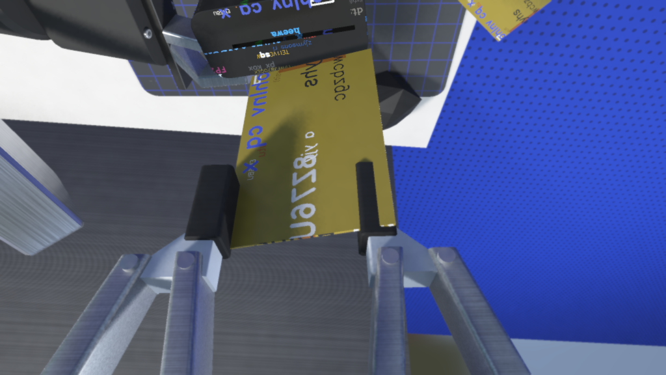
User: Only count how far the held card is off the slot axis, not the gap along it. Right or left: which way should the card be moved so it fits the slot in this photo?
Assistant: left
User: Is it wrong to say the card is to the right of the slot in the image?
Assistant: No
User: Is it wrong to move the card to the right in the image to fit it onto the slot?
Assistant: Yes
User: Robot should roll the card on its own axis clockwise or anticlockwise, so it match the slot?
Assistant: clockwise
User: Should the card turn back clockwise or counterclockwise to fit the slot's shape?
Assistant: clockwise
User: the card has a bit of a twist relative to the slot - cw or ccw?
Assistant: ccw
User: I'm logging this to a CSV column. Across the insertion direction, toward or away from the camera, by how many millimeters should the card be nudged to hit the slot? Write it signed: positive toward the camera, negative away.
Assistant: 5
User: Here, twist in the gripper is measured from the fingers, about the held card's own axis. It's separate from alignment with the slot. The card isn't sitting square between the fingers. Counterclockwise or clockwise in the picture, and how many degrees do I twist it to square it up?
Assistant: Clockwise, 14°
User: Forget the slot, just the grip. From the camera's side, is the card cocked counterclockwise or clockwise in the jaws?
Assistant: counterclockwise
